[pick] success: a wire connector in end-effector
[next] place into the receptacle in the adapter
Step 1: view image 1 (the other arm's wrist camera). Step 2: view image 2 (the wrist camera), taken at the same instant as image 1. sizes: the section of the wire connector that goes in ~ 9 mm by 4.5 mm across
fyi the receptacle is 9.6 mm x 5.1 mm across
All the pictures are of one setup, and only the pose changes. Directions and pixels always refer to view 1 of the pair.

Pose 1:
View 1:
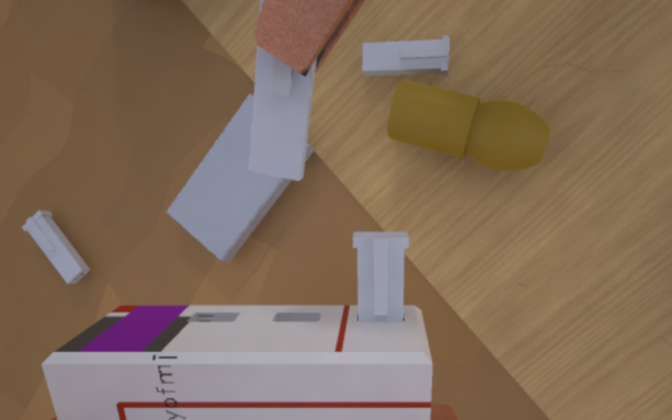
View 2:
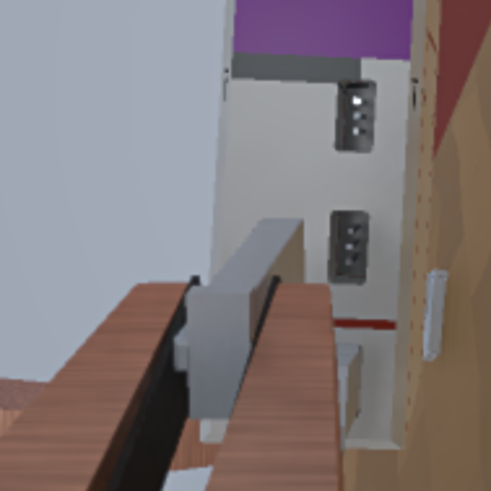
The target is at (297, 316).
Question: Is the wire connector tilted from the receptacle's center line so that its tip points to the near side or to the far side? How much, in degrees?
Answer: far side, 2°
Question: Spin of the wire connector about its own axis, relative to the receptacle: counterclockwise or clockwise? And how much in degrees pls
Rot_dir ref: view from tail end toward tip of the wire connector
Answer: counterclockwise, 3°
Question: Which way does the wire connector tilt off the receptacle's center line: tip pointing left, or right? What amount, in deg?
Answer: left, 10°
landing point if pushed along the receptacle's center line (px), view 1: (288, 323)
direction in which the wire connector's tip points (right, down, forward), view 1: [-0.17, 0.91, 0.38]

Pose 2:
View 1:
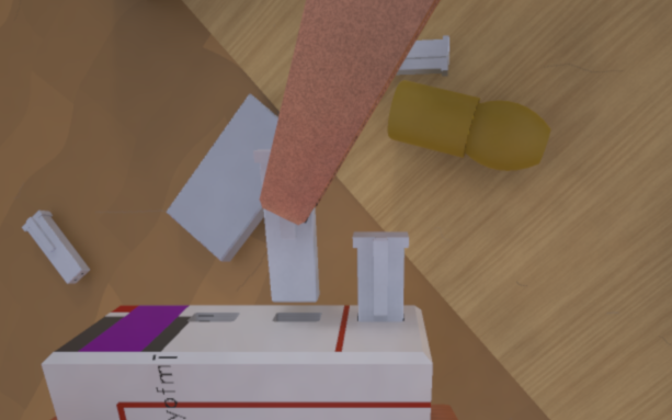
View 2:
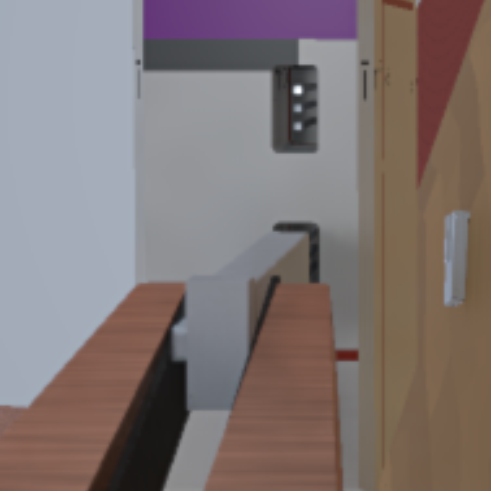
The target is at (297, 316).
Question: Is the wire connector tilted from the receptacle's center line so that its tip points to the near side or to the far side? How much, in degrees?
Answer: 0°
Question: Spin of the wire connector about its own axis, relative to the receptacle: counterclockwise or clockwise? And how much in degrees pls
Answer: 0°
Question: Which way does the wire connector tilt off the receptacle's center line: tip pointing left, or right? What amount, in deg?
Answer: 0°
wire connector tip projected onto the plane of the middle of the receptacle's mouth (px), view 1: (297, 316)
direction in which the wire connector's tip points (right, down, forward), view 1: [0.00, 0.93, 0.38]

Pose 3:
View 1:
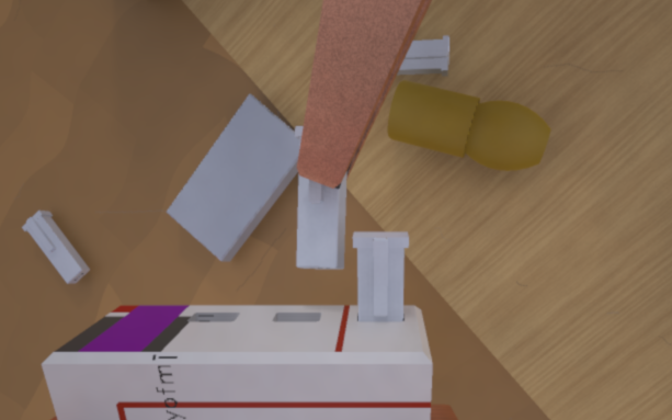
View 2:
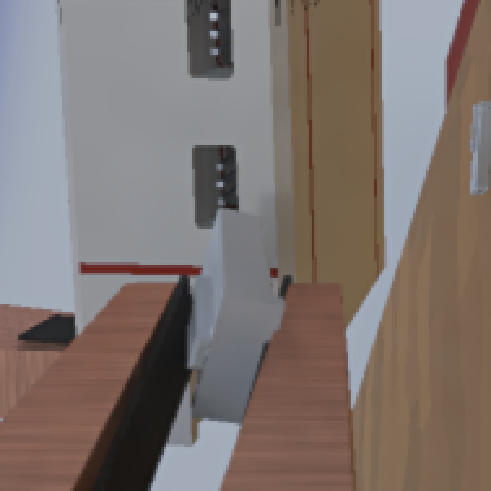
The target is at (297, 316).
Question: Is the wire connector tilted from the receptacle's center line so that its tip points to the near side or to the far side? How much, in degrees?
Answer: near side, 19°
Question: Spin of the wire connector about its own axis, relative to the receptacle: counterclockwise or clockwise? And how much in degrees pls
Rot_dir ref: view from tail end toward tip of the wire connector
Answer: clockwise, 17°
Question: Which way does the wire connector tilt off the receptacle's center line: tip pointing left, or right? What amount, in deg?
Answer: left, 5°
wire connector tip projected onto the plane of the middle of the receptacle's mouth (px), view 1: (322, 309)
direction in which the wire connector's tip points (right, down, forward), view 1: [-0.03, 1.00, 0.04]

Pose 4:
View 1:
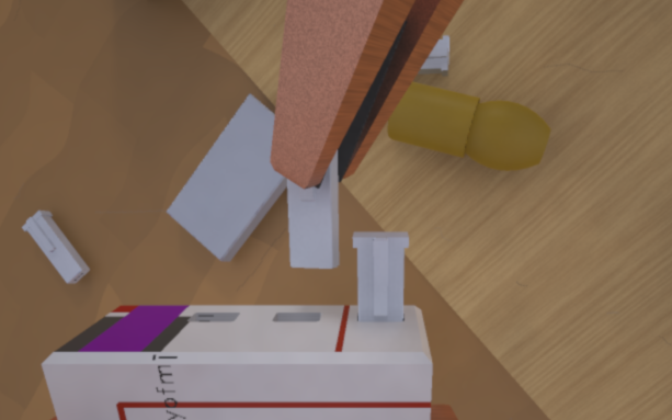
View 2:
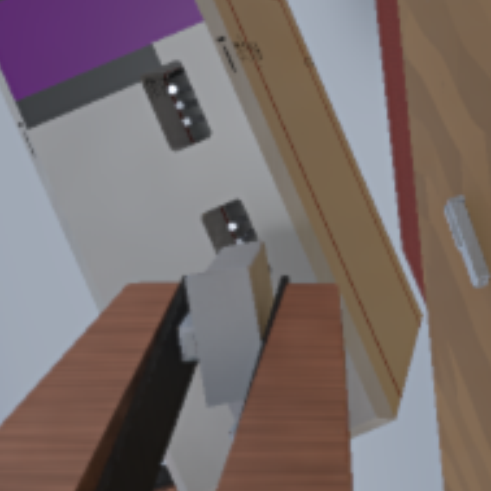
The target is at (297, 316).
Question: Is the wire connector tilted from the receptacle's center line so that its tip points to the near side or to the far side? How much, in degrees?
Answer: near side, 9°
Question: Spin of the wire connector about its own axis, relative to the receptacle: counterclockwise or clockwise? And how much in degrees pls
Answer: clockwise, 14°
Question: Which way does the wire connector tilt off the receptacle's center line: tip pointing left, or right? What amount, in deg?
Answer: left, 2°
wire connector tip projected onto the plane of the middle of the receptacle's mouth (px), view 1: (317, 313)
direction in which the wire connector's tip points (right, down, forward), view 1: [-0.01, 0.97, 0.23]

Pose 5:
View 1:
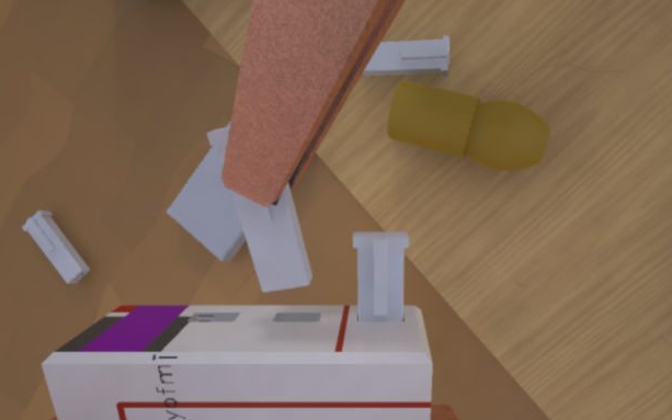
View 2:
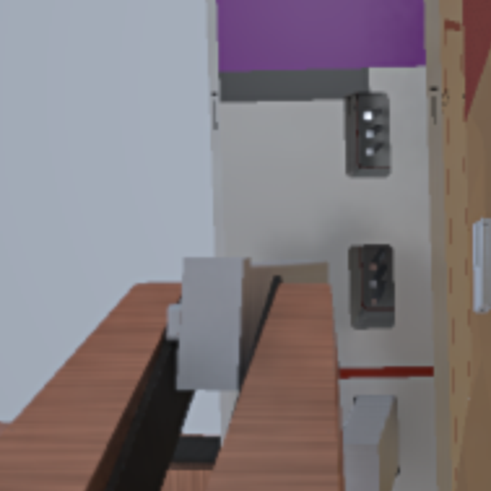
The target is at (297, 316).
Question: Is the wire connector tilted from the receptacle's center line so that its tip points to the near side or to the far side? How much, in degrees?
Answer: far side, 3°
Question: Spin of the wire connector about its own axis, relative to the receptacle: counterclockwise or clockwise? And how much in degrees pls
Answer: clockwise, 2°
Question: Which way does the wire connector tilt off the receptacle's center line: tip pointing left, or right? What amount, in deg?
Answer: right, 11°
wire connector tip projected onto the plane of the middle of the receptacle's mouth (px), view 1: (291, 327)
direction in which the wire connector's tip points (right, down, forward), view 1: [0.17, 0.88, 0.45]

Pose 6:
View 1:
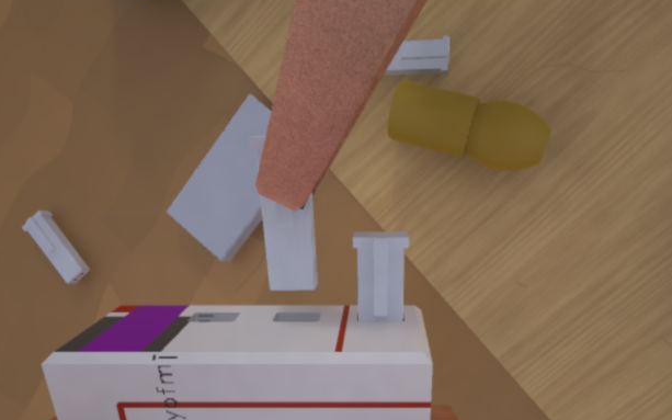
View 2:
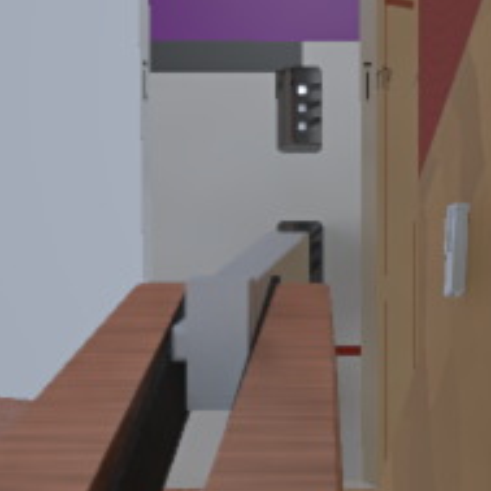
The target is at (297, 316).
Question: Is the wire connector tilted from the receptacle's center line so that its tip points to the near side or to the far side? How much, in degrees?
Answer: 0°
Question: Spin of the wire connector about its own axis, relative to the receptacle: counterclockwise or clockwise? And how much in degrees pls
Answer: 0°
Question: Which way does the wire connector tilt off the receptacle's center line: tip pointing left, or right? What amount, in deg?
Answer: right, 1°
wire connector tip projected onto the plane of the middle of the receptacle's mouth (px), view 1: (296, 316)
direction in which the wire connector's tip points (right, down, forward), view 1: [0.01, 0.93, 0.38]
